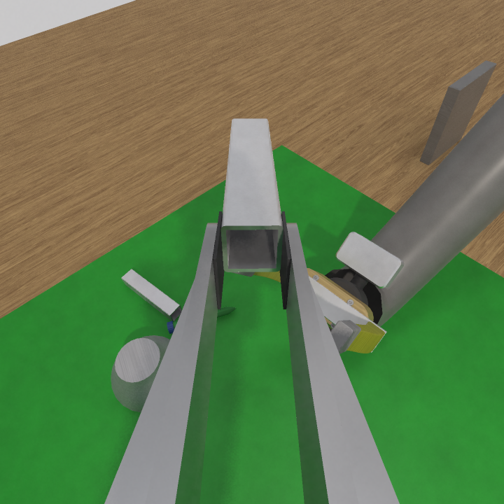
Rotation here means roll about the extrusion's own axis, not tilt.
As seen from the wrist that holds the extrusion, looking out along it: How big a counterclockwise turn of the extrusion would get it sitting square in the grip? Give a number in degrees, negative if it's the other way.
0
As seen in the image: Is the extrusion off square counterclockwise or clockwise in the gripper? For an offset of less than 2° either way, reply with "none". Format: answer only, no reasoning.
none
